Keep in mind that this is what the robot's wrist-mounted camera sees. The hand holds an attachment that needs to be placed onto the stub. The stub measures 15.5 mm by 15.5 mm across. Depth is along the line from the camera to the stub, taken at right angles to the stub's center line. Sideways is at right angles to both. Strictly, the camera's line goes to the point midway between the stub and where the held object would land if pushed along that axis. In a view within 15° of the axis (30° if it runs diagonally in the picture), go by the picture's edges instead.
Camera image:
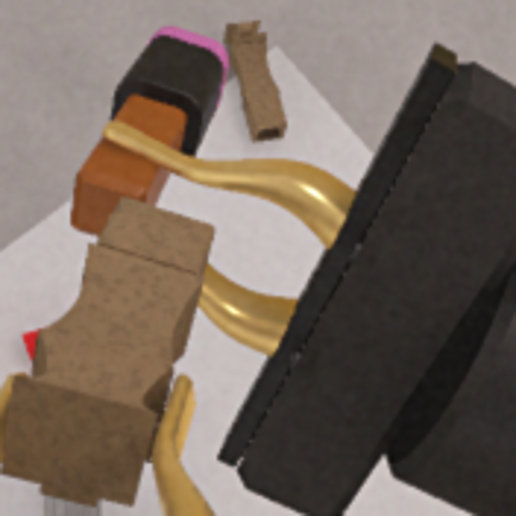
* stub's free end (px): (105, 212)
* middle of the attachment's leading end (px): (159, 251)
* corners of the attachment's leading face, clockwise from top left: (120, 194), (217, 225), (196, 304), (104, 276)
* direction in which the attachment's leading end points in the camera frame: [-0.02, -0.60, 0.80]
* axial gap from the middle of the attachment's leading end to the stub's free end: 11.8 mm
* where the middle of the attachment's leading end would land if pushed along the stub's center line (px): (170, 227)
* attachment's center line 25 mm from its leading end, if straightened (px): (134, 311)
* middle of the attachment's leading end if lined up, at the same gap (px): (92, 236)
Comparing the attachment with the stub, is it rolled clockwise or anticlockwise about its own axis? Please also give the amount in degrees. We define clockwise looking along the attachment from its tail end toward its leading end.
clockwise, 1 deg
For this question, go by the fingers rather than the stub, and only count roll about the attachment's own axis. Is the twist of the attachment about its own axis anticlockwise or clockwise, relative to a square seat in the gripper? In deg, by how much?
clockwise, 19 deg
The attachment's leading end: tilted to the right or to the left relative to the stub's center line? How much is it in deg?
0 deg
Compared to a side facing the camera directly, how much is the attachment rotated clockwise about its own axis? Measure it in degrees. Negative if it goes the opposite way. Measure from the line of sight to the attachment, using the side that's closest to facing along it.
-9
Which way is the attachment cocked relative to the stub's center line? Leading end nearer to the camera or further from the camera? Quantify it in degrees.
0 deg
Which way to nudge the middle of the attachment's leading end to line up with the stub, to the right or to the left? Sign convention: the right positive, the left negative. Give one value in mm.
-13.4
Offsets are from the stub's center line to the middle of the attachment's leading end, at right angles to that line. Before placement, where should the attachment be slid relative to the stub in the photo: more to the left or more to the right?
It should be slid more to the left.
